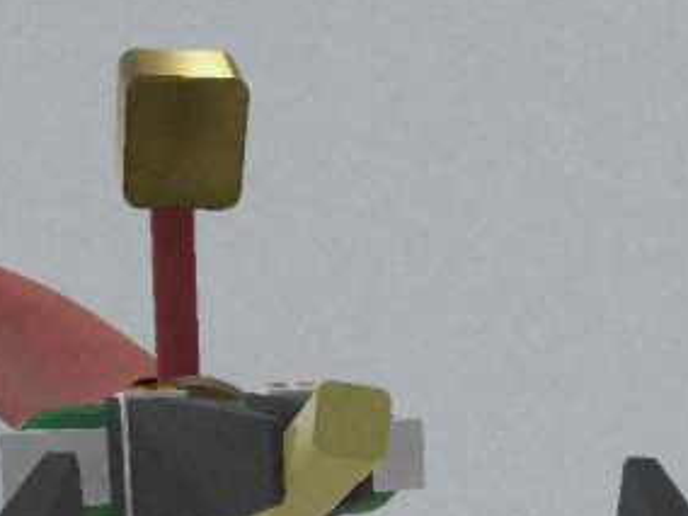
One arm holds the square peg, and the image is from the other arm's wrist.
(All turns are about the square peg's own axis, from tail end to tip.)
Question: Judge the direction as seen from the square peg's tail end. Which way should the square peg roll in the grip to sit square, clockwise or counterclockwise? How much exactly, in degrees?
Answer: clockwise, 11°
